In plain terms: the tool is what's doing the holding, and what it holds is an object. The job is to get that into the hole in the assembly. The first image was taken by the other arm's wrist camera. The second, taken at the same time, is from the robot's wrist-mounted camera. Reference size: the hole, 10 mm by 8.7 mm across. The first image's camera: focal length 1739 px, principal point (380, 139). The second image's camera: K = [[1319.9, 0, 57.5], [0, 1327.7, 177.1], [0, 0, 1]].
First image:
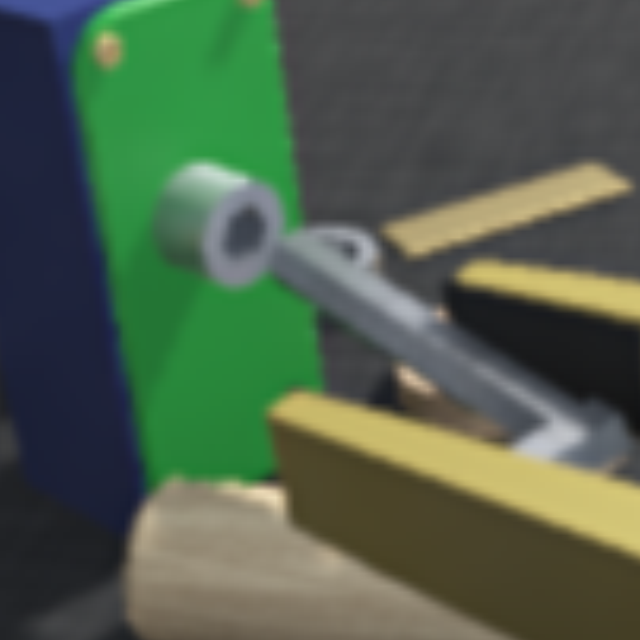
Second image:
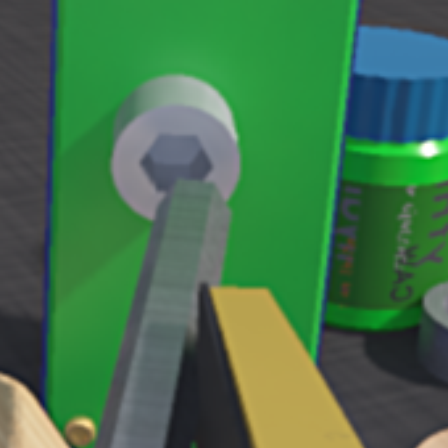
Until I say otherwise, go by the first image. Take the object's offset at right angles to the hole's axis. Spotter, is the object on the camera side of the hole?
No

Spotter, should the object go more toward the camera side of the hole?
Yes

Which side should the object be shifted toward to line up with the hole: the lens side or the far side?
the lens side

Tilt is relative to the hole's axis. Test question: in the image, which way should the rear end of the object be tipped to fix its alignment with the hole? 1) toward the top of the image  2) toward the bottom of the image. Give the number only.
1

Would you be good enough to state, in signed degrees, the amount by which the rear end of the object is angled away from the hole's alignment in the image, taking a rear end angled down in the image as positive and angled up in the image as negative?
+10°

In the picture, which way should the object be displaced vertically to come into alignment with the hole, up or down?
Up

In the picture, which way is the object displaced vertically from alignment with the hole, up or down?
Down

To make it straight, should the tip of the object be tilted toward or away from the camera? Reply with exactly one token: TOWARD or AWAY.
TOWARD
